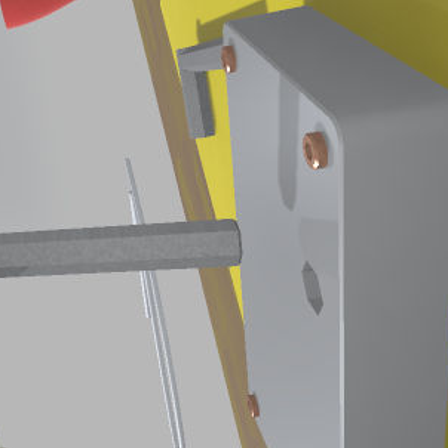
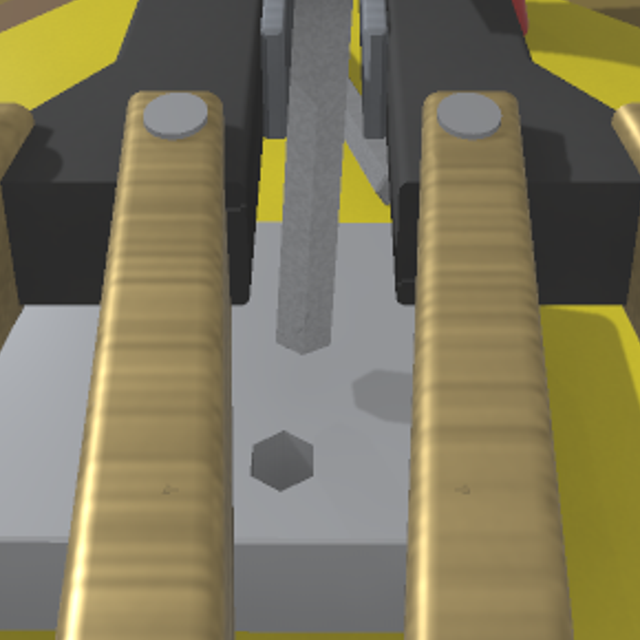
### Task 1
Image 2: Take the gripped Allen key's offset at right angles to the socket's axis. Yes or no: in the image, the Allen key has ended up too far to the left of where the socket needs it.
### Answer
No
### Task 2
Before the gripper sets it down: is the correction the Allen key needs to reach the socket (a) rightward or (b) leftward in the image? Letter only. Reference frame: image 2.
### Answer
b
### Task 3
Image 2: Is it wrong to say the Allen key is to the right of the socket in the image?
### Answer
No
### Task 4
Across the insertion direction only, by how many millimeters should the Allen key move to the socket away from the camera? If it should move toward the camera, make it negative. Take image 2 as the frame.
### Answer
-10.7 mm
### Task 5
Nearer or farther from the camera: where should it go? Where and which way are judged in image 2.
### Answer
nearer
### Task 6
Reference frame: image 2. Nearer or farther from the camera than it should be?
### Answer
farther
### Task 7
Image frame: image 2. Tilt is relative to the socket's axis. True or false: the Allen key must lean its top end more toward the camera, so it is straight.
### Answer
True
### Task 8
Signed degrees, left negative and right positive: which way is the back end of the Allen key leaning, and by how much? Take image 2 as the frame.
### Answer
+4°
